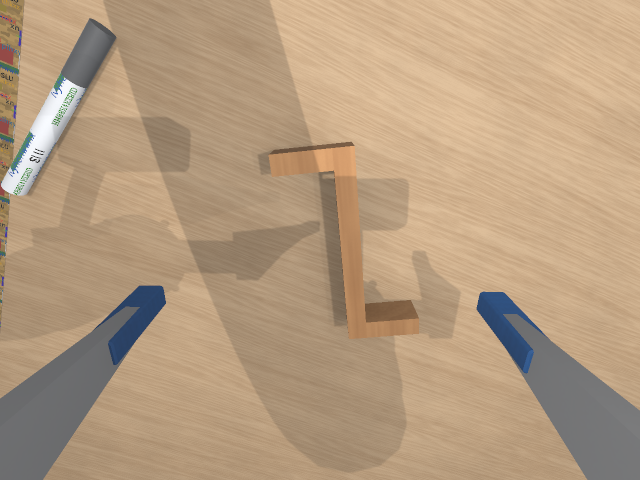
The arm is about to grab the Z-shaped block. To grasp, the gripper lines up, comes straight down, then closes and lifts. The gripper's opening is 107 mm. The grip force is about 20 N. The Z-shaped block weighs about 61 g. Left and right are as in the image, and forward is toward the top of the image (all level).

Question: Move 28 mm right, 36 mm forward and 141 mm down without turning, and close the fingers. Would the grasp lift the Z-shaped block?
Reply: No

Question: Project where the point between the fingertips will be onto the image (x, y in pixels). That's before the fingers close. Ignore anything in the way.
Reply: [364, 145]

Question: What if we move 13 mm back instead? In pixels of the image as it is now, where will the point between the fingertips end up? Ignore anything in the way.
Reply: [320, 329]

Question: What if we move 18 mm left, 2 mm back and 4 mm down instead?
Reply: [271, 297]
